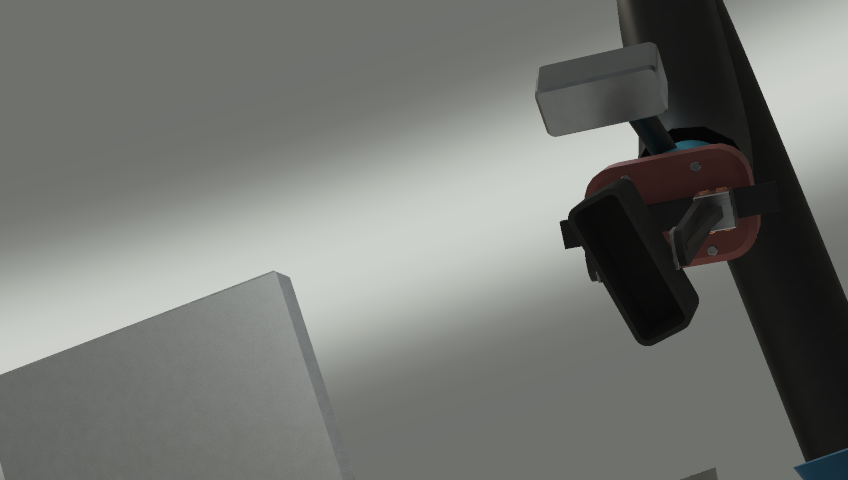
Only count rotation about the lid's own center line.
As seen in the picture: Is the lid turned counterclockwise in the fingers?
Yes

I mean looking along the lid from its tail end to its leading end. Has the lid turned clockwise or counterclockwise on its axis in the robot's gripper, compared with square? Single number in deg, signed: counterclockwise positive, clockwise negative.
-18

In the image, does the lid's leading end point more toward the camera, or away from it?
Toward

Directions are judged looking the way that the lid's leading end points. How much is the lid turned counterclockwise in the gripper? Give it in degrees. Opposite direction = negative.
-18

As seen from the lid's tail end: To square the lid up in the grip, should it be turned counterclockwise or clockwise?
Counterclockwise
